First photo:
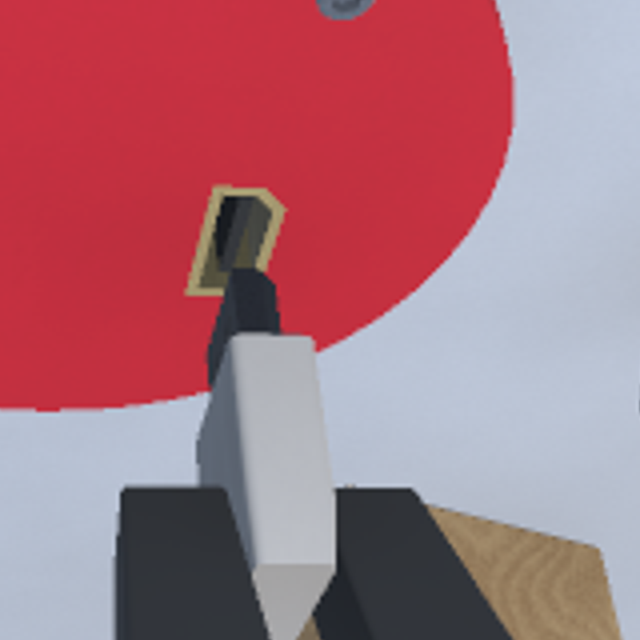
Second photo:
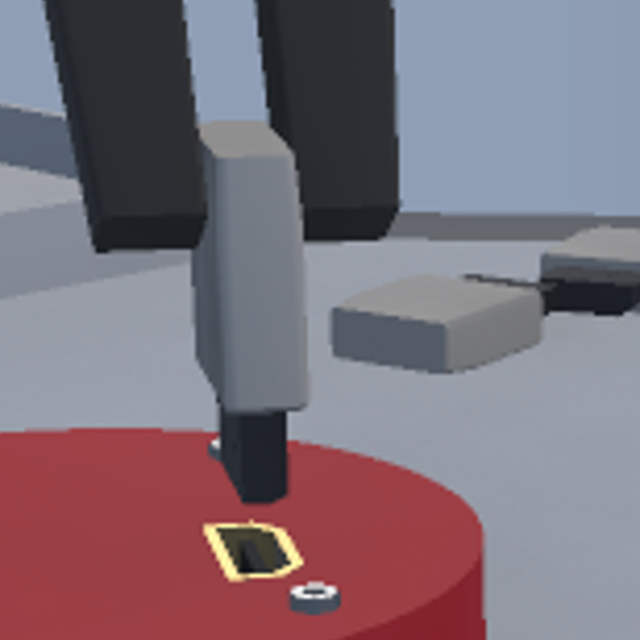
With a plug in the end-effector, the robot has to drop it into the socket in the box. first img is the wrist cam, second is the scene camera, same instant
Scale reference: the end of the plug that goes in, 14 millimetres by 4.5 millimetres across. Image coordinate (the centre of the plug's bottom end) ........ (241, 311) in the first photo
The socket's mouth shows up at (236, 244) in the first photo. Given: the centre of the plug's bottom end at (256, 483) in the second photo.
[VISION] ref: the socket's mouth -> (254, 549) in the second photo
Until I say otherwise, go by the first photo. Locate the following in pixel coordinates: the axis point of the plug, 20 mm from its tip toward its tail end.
(262, 496)
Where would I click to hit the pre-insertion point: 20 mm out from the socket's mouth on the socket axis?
(256, 420)
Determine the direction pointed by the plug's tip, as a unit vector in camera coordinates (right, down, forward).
[-0.01, -0.86, 0.50]
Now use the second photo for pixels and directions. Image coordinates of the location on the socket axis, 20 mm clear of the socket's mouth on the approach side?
(244, 335)
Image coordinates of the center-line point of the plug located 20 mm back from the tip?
(246, 263)
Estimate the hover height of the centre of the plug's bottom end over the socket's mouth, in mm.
6.8
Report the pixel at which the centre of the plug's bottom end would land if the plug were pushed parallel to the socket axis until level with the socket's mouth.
(259, 554)
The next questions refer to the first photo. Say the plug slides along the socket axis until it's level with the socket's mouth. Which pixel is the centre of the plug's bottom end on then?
(234, 254)
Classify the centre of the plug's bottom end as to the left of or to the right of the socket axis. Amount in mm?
0.2 mm left
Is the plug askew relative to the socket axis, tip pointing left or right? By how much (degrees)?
0°
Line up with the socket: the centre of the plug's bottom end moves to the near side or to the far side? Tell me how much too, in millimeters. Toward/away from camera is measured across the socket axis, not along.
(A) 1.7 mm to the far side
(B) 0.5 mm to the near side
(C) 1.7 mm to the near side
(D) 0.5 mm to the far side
C
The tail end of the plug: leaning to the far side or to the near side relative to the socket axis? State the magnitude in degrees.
0°
